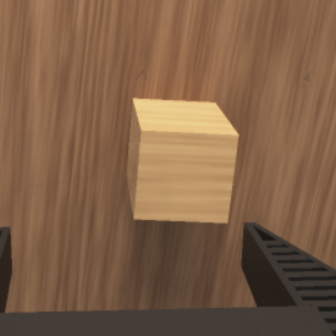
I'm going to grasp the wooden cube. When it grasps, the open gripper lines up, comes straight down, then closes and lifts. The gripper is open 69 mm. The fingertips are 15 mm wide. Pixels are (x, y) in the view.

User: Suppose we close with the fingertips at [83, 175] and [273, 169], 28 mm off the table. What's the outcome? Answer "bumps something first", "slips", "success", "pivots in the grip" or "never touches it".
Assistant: success
